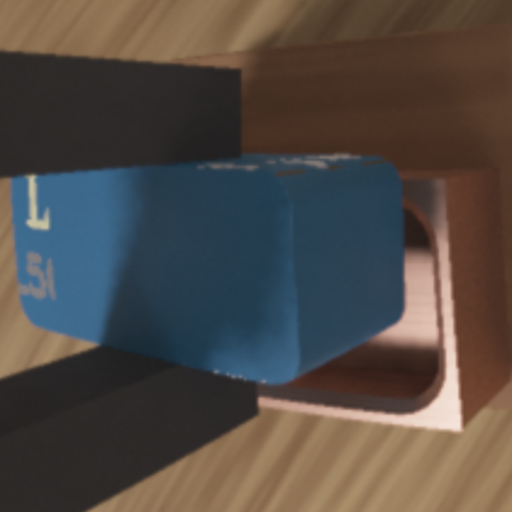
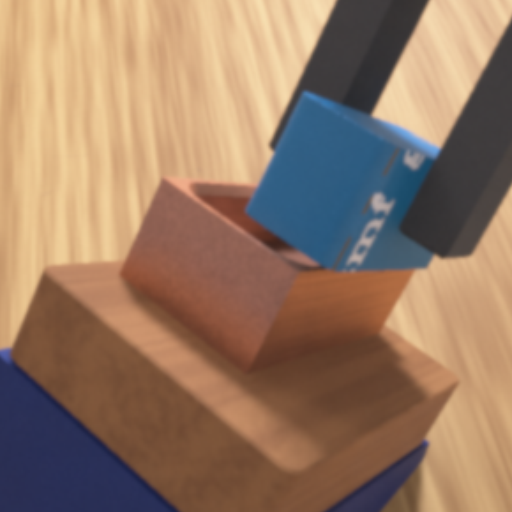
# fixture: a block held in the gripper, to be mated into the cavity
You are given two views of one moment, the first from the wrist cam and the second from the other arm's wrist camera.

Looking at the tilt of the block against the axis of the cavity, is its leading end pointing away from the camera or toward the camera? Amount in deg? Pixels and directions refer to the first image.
toward, 2°
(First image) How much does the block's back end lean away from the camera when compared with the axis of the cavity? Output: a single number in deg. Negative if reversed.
2
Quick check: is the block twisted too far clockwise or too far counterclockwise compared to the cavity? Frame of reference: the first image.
clockwise
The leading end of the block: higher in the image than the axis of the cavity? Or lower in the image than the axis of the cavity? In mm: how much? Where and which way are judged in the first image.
higher, 10.1 mm
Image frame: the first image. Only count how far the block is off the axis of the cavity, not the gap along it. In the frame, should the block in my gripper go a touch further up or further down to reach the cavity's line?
down
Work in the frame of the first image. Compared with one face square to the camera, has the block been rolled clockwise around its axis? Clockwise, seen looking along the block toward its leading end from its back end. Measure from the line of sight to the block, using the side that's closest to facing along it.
yes
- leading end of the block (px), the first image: (251, 234)
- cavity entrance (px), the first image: (260, 298)
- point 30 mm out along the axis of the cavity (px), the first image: (129, 341)
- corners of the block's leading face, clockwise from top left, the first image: (131, 151), (402, 155), (408, 331), (139, 293)
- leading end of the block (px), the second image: (344, 242)
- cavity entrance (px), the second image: (308, 222)
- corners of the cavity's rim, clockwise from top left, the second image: (184, 185), (318, 193), (407, 251), (294, 262)
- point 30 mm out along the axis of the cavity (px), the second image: (368, 106)
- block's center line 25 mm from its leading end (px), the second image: (396, 144)
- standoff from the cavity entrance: 0.9 mm
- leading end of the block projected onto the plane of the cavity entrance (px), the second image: (342, 245)
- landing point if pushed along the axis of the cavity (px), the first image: (254, 233)
